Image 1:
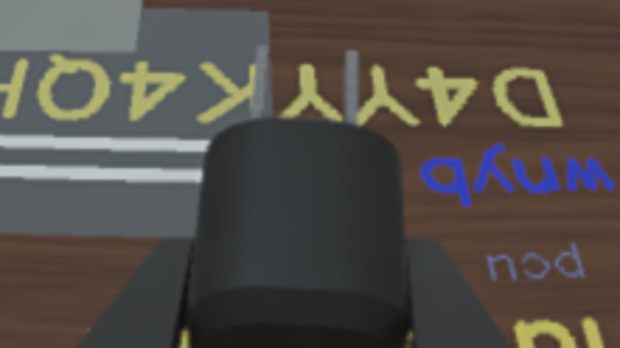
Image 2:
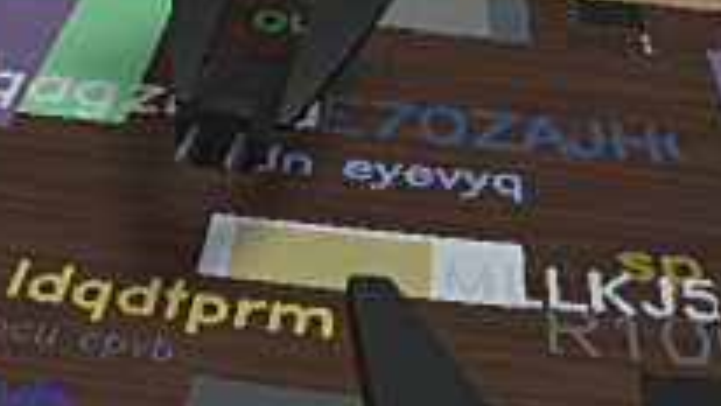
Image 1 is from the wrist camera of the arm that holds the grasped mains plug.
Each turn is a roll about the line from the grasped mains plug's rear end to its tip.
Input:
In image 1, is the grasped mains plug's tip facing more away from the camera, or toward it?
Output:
Away
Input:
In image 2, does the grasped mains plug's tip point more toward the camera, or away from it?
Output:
Toward
